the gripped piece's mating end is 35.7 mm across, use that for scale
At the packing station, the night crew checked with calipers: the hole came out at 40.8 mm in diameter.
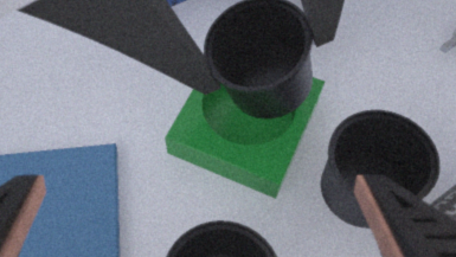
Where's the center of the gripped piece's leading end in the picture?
[269, 80]
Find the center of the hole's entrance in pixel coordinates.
[248, 103]
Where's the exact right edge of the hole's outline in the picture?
[295, 110]
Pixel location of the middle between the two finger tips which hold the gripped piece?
[264, 60]
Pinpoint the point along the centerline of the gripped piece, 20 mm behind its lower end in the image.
[261, 56]
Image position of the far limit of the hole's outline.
[254, 66]
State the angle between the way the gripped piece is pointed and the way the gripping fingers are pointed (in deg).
5.7
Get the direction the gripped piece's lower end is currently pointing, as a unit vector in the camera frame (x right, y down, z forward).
[0.29, 0.37, 0.88]
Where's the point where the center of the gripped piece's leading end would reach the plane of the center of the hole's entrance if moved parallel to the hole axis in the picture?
[268, 92]
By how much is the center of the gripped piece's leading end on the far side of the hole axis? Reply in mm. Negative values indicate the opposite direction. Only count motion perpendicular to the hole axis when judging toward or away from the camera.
7
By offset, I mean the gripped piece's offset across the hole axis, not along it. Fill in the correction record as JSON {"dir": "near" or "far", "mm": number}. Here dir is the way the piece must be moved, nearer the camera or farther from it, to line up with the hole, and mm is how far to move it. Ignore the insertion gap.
{"dir": "near", "mm": 7}
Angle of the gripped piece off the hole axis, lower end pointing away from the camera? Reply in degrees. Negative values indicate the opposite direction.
8.6
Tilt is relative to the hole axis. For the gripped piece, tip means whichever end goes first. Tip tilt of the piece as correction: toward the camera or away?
As correction, the tip should be tilted 8.6° toward the camera.
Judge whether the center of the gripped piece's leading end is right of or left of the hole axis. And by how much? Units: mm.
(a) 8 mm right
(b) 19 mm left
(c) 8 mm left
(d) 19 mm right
a
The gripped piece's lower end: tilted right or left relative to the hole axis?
Right
